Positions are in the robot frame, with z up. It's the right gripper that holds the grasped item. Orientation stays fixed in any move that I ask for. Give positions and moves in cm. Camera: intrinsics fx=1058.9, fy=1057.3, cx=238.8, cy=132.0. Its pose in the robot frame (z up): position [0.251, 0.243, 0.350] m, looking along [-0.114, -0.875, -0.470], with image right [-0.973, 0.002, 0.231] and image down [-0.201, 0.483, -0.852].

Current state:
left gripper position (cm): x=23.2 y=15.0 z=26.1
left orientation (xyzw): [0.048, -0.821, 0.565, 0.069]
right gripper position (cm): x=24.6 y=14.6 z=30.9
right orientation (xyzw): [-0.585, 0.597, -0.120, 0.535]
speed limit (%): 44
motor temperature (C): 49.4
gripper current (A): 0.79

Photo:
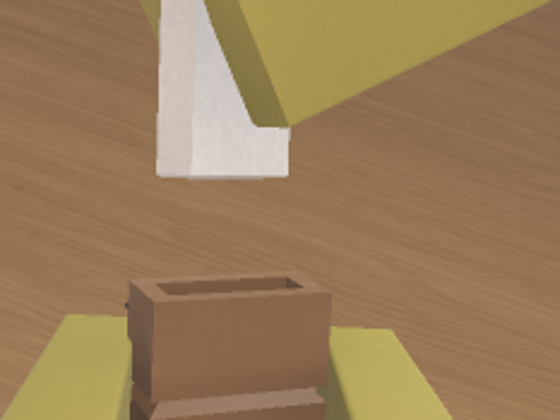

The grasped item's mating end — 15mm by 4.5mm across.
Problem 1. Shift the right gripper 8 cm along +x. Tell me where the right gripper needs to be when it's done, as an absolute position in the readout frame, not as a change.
x=32.6 y=14.6 z=30.9
